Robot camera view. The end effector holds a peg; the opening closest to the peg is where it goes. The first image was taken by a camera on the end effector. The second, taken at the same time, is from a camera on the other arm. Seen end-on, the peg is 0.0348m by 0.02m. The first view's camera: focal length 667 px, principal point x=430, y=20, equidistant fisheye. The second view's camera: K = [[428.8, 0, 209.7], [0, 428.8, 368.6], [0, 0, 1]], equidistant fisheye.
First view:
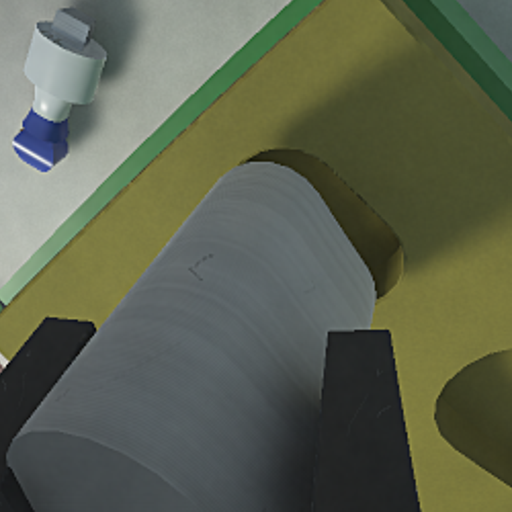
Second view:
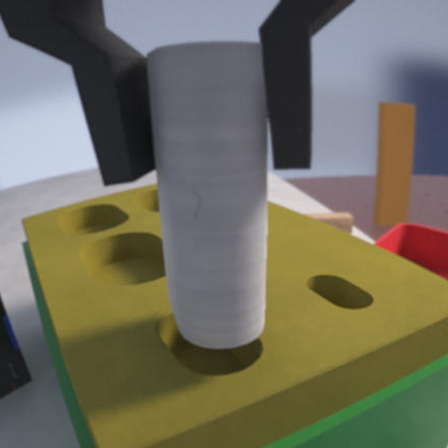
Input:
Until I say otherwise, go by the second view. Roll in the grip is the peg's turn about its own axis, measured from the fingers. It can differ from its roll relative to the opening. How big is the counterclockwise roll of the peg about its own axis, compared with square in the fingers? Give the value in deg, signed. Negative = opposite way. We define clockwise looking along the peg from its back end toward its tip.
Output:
27
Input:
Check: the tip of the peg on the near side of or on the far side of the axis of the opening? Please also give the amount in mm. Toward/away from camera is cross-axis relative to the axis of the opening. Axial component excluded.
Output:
1.4 mm to the near side
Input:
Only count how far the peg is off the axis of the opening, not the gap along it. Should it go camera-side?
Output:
No.
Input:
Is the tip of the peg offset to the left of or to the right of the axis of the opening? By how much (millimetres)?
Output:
2.5 mm right
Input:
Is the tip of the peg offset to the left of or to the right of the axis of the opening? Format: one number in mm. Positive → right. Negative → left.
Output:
2.5
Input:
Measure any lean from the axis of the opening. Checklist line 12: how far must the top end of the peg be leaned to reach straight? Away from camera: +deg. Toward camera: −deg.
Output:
2°
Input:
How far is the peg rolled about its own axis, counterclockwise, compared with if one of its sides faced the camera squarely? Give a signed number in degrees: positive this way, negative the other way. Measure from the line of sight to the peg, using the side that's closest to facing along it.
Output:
13
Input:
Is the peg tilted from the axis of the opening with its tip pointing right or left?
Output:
Left
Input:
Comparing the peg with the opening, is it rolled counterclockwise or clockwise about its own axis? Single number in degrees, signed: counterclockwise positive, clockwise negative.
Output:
-13
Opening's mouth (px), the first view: x=316, y=233
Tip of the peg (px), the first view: x=292, y=254
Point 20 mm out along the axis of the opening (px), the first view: x=298, y=296
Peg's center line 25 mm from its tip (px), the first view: x=252, y=345
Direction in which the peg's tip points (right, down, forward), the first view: [0.03, -0.17, 0.99]
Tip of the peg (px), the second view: x=213, y=307
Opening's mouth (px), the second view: x=206, y=335
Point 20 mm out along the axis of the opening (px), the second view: x=198, y=264
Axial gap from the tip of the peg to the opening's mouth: 8.6 mm
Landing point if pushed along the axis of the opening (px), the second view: x=216, y=336
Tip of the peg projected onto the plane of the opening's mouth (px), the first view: x=300, y=230
